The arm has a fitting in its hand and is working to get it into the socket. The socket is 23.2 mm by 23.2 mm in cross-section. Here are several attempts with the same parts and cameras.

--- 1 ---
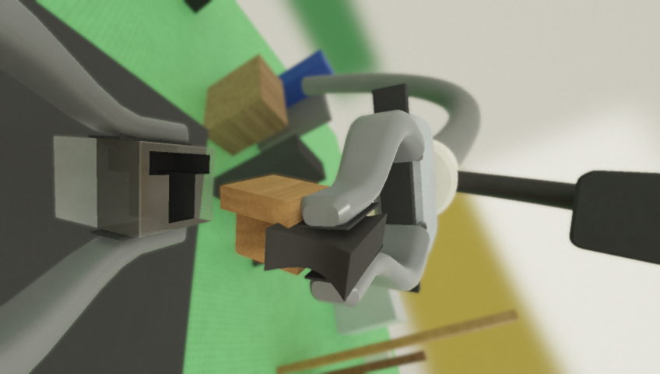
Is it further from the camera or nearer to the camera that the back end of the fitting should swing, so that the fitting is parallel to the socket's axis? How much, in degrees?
1° further

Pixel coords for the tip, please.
(246, 214)

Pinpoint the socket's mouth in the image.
(182, 187)

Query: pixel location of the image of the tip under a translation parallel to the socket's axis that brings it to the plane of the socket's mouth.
(184, 203)

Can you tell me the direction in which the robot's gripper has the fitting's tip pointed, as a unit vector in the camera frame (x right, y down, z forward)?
[-0.90, -0.19, 0.39]

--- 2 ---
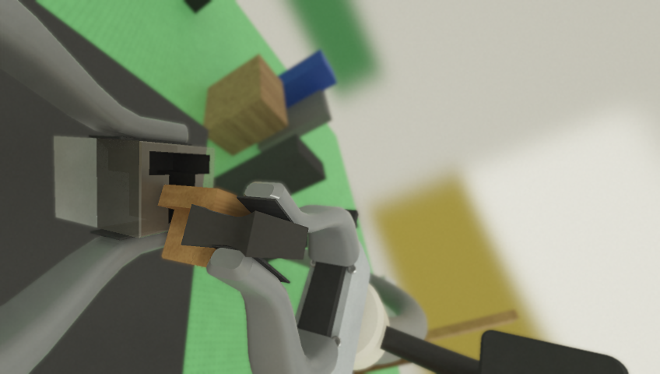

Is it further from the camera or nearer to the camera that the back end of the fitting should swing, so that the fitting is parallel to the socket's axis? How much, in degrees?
1° further

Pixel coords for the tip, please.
(182, 224)

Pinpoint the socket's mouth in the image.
(182, 187)

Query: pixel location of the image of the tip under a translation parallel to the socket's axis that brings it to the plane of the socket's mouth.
(180, 224)

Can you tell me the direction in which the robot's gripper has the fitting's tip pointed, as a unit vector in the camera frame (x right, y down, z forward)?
[-0.93, -0.06, 0.36]

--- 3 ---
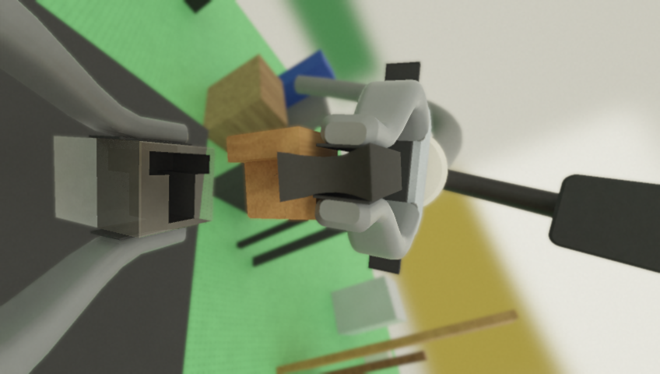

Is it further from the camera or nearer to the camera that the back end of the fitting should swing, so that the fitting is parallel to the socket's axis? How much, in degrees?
4° further

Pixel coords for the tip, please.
(255, 178)

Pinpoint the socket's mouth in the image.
(182, 187)

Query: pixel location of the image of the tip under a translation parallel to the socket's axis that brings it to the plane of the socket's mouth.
(182, 170)

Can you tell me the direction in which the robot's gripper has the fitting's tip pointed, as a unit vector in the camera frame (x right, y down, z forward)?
[-0.91, 0.03, 0.42]

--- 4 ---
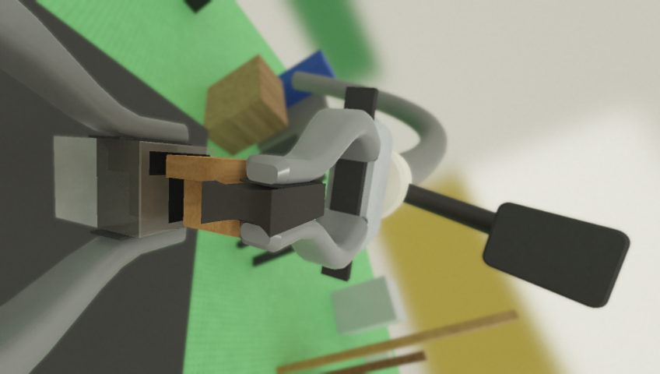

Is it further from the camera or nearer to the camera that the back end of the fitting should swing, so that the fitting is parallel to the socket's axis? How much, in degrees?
0°

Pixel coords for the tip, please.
(195, 190)

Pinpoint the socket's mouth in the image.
(182, 187)

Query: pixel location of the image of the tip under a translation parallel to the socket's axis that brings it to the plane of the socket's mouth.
(181, 188)

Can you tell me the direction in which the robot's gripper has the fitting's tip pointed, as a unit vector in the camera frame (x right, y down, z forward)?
[-0.93, -0.10, 0.36]

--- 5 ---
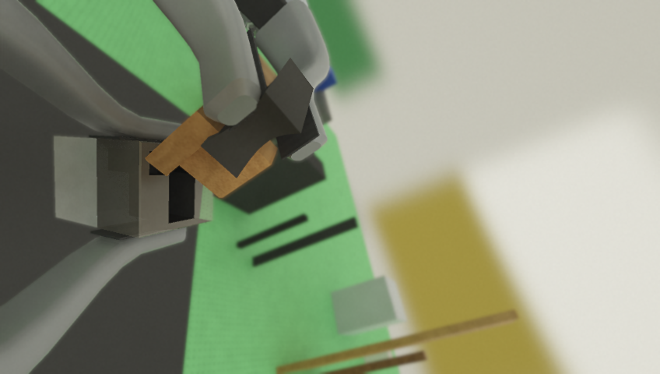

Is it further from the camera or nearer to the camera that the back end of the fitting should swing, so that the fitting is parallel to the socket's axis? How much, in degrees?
7° further

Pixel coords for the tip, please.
(197, 166)

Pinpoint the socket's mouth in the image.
(182, 187)

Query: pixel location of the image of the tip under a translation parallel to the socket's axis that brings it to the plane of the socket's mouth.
(171, 164)

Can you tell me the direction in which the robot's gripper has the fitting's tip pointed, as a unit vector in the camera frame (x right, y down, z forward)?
[-0.80, 0.46, 0.38]

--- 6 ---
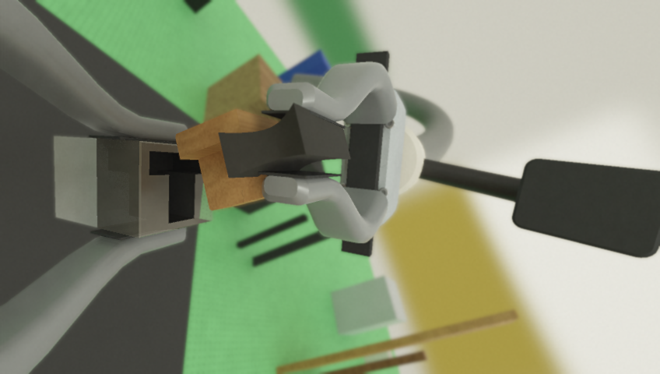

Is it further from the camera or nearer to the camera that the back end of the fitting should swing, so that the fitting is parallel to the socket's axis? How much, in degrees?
2° further

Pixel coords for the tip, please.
(213, 174)

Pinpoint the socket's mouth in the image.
(182, 187)

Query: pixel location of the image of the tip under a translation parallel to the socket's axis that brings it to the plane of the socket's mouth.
(178, 170)

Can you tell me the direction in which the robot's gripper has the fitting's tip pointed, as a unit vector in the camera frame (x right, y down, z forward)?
[-0.90, 0.22, 0.37]

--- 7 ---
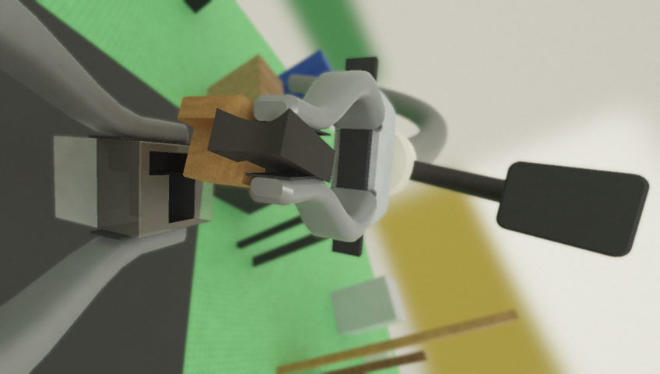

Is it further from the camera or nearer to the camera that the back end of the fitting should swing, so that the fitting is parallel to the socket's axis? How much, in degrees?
0°

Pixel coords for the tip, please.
(202, 145)

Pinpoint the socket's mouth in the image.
(182, 187)

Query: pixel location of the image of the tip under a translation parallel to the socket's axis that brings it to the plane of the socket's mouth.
(183, 144)

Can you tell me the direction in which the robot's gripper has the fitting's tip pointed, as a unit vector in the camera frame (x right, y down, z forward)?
[-0.93, -0.10, 0.36]
